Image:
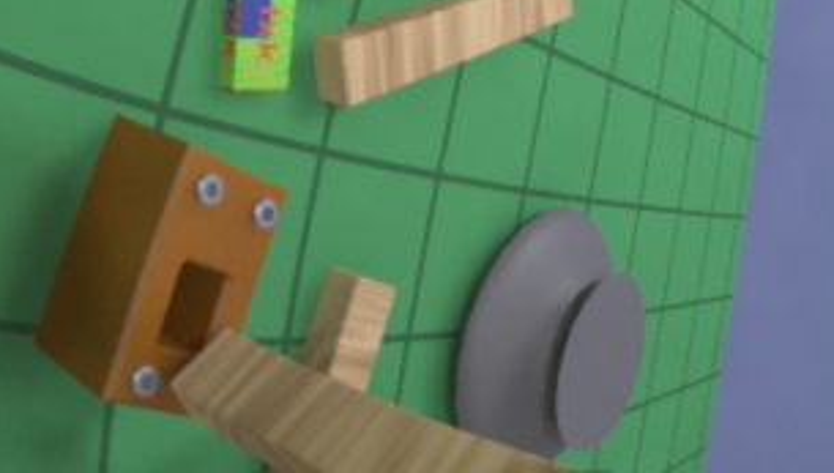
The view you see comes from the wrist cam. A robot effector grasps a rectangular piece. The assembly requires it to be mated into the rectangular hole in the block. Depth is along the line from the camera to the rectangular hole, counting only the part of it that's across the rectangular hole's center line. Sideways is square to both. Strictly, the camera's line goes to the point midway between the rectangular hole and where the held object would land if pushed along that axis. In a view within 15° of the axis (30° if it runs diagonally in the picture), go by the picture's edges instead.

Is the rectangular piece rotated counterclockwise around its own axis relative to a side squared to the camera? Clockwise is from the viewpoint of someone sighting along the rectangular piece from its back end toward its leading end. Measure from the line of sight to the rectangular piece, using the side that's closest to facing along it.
no
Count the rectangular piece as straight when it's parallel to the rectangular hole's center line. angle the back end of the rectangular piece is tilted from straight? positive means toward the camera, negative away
-2°
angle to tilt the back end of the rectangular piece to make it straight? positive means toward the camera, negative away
+2°
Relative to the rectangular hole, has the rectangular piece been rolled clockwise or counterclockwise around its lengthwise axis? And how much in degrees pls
37° clockwise
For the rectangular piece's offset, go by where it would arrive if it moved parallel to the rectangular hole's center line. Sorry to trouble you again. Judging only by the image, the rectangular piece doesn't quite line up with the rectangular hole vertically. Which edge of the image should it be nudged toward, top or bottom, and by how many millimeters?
Top, 8 mm
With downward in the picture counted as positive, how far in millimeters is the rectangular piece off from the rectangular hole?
+8 mm
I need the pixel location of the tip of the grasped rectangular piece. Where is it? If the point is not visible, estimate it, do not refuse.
[208, 373]
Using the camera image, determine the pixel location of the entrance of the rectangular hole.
[194, 311]
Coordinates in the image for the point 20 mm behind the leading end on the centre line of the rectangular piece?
[299, 421]
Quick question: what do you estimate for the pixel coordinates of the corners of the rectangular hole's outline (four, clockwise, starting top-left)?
[186, 261], [230, 277], [204, 357], [158, 346]
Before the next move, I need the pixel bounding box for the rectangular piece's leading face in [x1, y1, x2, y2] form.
[170, 330, 244, 415]
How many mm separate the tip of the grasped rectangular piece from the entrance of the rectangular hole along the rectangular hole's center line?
5 mm
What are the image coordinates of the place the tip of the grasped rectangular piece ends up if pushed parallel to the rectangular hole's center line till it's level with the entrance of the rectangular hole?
[190, 361]
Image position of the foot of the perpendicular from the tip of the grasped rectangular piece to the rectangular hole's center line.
[213, 321]
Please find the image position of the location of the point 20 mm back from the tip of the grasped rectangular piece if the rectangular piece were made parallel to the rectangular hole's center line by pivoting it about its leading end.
[296, 422]
